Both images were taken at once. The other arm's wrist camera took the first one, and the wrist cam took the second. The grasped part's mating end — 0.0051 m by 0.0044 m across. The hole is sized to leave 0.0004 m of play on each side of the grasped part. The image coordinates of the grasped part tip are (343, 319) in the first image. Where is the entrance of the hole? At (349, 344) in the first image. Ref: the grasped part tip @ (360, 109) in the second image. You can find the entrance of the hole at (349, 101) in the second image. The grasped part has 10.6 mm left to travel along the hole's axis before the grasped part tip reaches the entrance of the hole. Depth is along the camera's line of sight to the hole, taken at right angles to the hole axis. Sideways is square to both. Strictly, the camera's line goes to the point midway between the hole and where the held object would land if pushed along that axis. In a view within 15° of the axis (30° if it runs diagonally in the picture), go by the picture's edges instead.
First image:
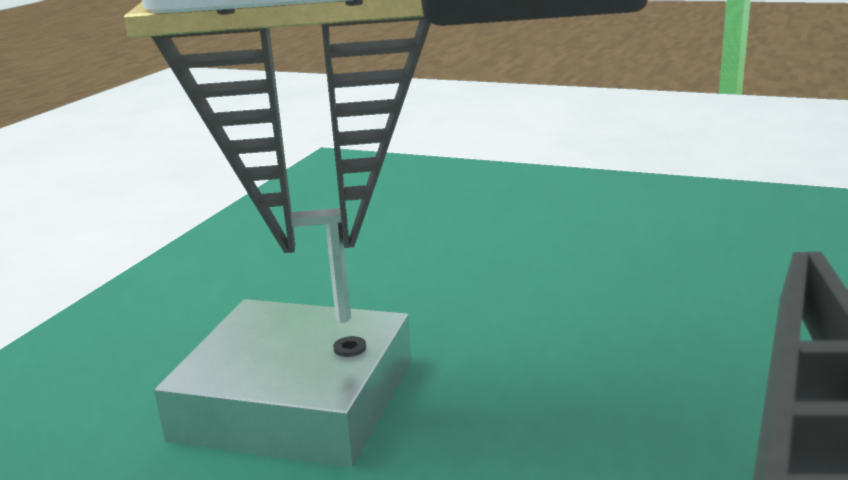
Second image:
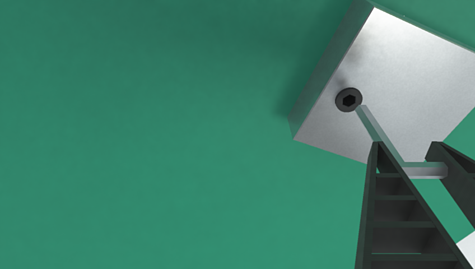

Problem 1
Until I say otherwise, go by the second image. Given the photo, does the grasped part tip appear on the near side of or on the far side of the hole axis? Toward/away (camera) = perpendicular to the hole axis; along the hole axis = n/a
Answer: Near side

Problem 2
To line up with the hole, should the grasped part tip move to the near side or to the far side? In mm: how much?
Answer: Far side, 1 mm

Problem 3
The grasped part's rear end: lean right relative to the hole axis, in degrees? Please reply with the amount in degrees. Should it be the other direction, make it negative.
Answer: 0

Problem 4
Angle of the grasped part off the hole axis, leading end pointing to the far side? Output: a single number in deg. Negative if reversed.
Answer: 0

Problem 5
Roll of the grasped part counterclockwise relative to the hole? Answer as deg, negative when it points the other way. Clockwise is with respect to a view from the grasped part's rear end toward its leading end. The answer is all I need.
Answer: 21

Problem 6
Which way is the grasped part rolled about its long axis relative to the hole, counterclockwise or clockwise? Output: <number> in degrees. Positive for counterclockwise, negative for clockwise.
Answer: 21

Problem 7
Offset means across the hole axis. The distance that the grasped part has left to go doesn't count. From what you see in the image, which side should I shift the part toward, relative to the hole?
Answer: The left

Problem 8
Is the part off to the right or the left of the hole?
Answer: It's off to the right.
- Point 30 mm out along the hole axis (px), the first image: (341, 262)
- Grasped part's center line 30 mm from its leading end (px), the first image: (334, 234)
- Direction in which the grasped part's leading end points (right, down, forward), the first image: [0.05, 0.91, 0.41]
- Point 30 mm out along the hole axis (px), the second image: (374, 142)
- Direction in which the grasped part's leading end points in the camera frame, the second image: [0.00, -0.58, 0.82]
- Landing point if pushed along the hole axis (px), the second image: (352, 96)
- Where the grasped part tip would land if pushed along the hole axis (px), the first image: (346, 347)

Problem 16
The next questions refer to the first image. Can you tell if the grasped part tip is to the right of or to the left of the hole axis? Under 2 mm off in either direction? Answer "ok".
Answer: ok

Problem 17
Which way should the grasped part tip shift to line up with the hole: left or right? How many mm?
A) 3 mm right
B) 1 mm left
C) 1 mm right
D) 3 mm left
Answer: C
